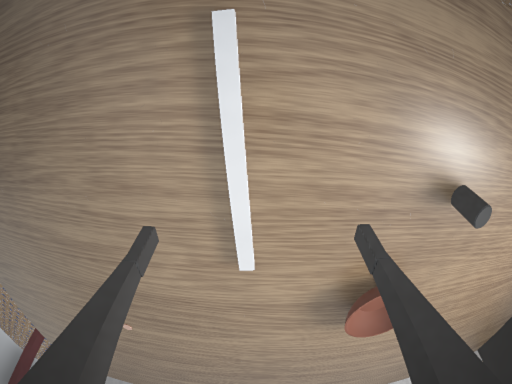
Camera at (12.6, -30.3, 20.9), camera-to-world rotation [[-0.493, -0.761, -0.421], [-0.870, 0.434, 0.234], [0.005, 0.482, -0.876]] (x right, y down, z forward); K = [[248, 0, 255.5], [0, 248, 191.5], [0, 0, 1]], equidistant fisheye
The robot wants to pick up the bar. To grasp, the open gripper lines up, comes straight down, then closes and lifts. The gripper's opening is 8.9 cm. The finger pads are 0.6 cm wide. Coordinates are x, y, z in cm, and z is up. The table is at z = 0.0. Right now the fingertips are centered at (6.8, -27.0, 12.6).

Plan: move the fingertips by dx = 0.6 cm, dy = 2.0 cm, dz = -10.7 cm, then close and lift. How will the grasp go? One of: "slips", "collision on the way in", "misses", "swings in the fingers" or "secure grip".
misses

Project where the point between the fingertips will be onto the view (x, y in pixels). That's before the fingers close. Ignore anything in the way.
(230, 156)

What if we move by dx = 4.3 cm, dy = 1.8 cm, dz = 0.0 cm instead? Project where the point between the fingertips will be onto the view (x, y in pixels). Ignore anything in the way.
(161, 175)

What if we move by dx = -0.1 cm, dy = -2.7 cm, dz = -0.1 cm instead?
(313, 209)

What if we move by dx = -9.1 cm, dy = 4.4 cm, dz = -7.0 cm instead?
(263, 273)

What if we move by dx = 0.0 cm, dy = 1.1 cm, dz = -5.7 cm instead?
(240, 184)

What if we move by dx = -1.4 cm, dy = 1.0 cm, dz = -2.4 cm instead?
(252, 231)

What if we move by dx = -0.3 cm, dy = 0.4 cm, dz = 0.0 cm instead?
(251, 244)

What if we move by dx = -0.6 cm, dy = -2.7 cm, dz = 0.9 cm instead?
(323, 232)

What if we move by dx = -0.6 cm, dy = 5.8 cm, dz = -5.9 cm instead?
(189, 218)
